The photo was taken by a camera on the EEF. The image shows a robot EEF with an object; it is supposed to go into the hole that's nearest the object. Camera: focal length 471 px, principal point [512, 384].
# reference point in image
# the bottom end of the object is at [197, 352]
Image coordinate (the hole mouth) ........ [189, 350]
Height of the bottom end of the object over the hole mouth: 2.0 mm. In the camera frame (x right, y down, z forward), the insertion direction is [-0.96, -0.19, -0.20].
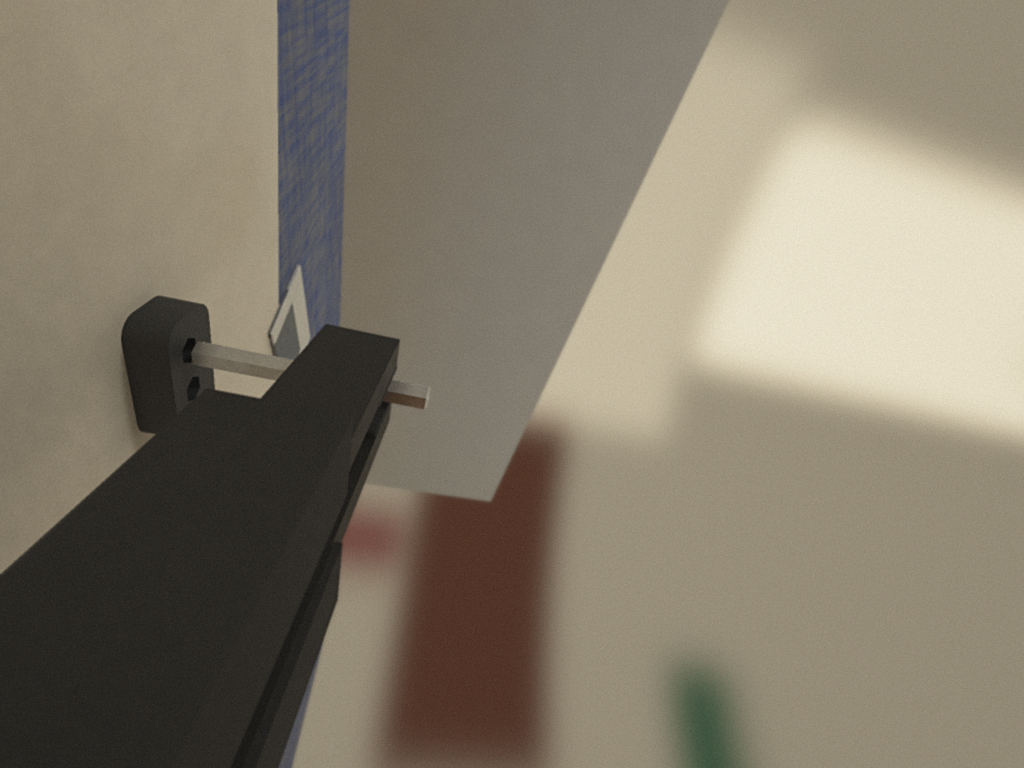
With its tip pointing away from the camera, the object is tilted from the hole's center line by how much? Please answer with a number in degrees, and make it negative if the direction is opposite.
5

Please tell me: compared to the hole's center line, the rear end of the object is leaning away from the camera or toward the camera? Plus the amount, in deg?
toward, 5 degrees

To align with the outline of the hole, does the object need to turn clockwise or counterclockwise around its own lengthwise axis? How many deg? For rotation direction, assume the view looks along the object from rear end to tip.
counterclockwise, 3 degrees

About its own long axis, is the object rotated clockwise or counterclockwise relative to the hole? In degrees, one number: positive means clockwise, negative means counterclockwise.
3

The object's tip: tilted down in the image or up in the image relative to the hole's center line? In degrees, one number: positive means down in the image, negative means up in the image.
-1

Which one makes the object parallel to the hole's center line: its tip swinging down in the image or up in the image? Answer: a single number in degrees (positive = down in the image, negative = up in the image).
1

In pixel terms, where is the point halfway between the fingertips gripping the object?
[360, 373]

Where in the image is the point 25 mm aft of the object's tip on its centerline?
[291, 371]

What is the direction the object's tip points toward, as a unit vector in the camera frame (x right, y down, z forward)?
[-0.97, -0.20, -0.12]

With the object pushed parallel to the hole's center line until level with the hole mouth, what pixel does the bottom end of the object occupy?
[189, 351]

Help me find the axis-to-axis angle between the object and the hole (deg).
5 degrees
